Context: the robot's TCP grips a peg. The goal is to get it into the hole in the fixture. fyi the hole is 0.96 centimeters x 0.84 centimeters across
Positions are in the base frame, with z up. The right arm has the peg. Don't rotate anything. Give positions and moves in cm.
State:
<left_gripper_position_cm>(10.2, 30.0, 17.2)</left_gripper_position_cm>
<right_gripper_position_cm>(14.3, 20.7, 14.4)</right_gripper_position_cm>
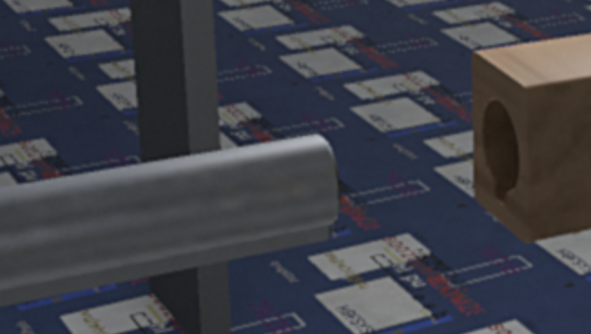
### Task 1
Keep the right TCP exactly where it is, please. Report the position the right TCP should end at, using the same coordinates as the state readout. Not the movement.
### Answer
(14.3, 20.7, 14.4)
